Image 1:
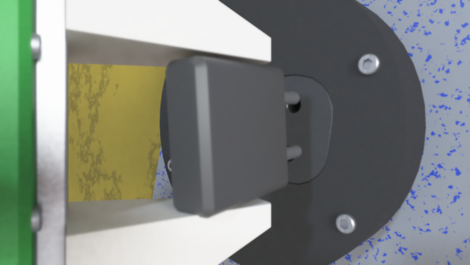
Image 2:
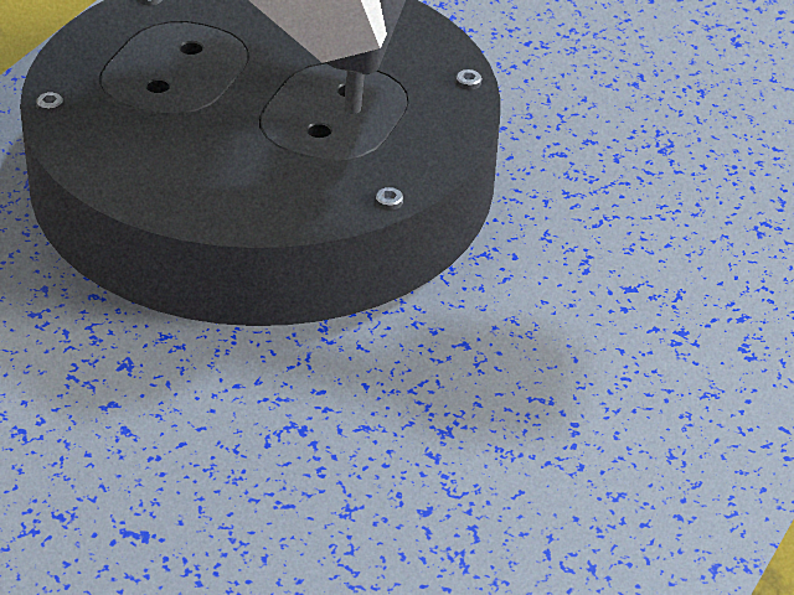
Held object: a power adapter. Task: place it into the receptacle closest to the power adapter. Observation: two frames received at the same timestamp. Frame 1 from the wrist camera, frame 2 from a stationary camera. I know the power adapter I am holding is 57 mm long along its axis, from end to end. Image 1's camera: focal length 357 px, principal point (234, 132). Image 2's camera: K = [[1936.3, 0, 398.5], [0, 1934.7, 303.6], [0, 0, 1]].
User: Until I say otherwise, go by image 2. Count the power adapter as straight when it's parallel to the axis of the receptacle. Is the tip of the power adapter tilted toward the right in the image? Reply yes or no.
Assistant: no
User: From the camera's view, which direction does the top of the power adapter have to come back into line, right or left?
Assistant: Left
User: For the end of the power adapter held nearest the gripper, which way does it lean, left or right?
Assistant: right
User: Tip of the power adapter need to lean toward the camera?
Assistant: Yes
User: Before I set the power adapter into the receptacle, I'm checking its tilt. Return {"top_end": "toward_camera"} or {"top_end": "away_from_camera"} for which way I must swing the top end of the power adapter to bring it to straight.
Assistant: {"top_end": "away_from_camera"}
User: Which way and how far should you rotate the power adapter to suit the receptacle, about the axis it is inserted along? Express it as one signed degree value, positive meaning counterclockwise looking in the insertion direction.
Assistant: -9°
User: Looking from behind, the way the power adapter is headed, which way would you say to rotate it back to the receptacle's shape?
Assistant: Clockwise.
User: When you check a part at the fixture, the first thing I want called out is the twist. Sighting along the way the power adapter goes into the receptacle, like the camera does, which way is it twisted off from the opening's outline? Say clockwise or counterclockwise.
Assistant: counterclockwise
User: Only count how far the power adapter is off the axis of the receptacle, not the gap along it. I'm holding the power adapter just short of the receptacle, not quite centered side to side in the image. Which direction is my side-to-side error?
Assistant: Rightward.
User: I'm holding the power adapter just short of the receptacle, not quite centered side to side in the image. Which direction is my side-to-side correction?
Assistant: Leftward.
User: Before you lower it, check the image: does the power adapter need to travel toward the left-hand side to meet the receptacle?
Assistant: Yes
